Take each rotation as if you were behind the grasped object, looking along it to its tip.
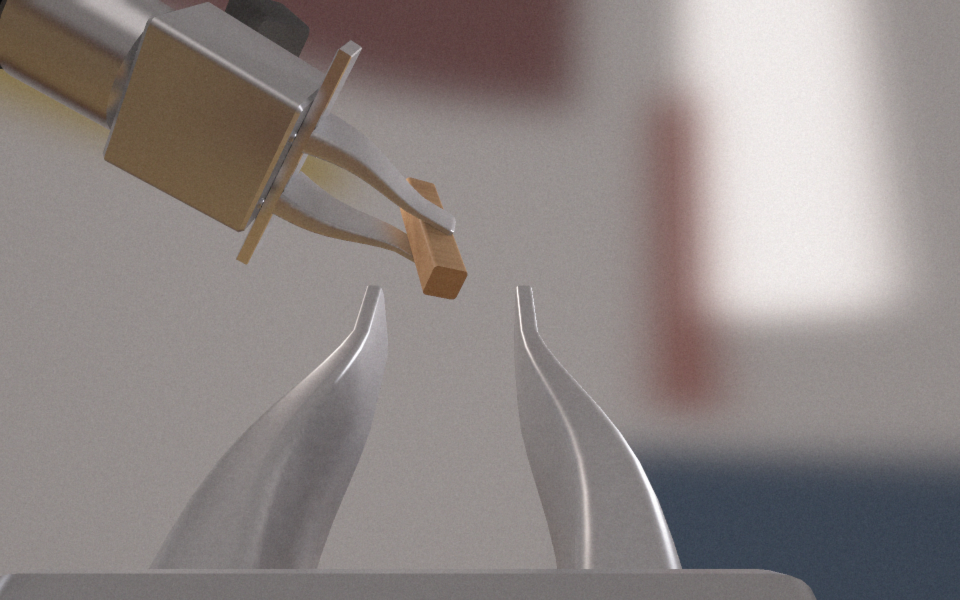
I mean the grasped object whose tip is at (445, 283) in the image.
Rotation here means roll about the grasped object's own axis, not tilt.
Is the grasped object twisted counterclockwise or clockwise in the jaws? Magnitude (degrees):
9° clockwise
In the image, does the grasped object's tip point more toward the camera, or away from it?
toward
